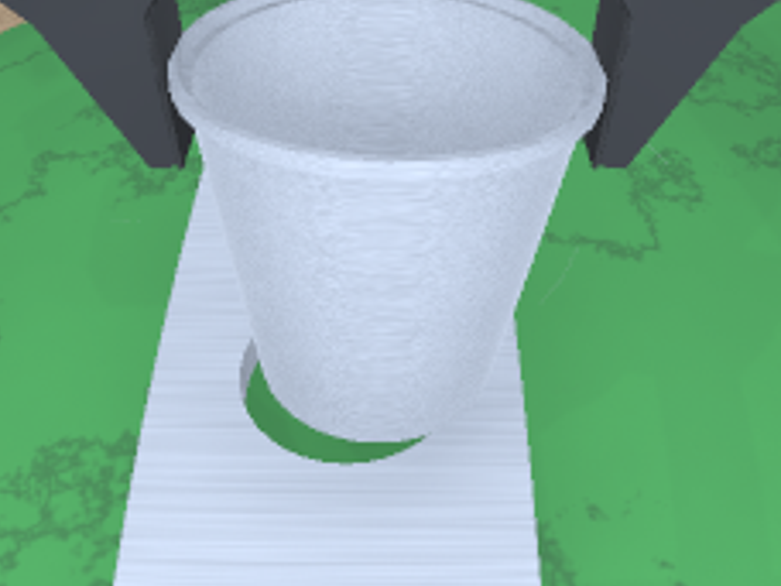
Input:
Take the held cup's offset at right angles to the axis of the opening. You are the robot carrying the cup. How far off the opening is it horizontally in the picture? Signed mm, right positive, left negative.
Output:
+5 mm

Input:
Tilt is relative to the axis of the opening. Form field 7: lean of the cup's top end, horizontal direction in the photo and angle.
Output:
Right, 2°

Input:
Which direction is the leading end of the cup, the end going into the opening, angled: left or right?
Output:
left

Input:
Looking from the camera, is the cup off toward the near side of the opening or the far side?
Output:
Near side

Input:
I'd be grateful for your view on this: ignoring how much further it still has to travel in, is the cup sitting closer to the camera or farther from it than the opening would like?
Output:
closer

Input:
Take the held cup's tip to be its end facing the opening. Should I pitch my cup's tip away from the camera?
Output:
Yes.
